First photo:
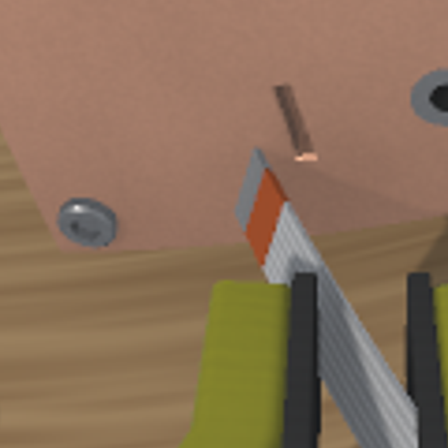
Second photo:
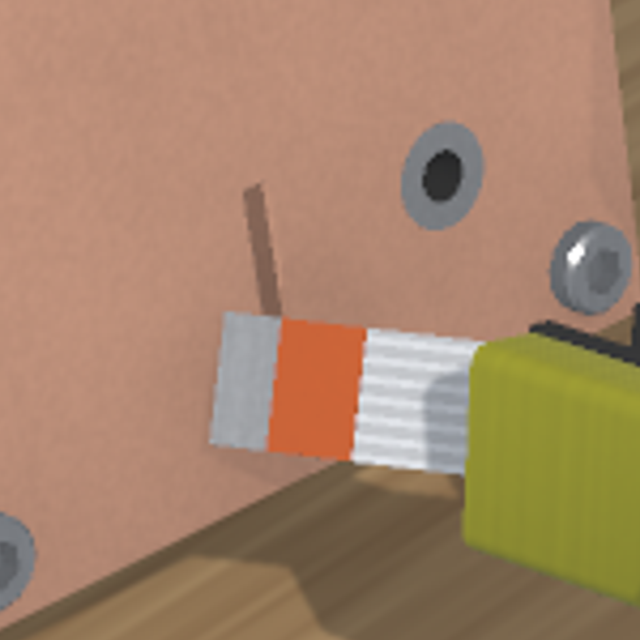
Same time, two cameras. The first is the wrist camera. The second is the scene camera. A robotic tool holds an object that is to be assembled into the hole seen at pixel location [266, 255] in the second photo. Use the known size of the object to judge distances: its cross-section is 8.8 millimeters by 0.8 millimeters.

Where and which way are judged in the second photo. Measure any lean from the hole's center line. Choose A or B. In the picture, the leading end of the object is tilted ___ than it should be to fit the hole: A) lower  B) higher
A
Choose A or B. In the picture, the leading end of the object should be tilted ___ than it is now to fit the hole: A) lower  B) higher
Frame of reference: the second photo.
B
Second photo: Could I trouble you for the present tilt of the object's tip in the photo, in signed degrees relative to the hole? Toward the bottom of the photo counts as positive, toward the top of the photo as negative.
+11.5°
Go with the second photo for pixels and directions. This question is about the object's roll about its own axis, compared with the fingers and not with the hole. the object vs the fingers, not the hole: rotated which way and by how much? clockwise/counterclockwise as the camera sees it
clockwise, 16.6°
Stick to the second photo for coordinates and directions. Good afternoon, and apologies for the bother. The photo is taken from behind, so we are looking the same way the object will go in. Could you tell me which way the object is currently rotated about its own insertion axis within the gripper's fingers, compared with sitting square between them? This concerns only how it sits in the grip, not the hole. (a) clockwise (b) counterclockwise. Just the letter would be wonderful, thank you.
a
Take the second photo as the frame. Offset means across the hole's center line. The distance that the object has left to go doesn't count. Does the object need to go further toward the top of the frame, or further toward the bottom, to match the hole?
Further toward the top
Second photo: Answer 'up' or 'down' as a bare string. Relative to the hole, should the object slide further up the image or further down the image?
up
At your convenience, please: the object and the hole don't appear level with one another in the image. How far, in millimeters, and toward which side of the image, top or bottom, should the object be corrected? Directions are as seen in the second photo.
Toward the top, 8.7 mm
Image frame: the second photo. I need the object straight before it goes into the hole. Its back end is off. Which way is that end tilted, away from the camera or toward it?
Away from the camera.
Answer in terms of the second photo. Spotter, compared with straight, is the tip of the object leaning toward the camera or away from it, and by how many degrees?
Toward the camera, 17.9°
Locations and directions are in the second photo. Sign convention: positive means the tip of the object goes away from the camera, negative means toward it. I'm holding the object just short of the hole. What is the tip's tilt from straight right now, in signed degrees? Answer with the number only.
-17.9
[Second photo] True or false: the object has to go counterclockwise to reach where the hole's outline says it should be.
True.
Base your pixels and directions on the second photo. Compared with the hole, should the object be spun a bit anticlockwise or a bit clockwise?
anticlockwise
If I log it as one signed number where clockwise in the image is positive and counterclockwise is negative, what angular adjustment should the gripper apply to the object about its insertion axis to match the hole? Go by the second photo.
-30.3°
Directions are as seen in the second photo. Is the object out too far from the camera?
No
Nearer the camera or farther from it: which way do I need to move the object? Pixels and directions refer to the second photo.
Farther from it.
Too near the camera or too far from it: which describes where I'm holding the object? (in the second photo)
Too near the camera.
